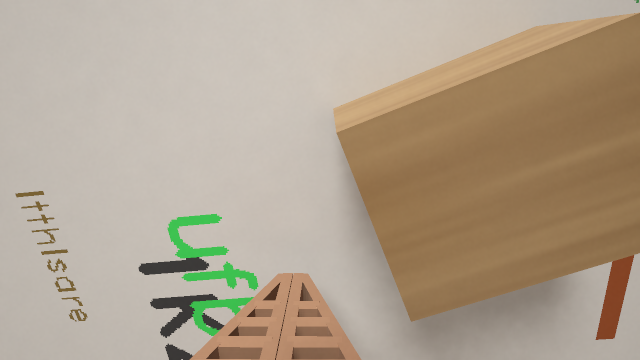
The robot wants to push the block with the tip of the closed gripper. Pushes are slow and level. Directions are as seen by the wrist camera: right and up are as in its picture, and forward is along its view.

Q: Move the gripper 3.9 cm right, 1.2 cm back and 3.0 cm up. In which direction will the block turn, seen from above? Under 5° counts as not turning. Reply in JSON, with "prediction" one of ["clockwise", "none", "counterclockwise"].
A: {"prediction": "none"}

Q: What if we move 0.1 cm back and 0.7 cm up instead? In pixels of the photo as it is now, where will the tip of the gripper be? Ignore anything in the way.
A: [293, 261]

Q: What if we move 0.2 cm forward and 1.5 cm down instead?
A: [294, 328]
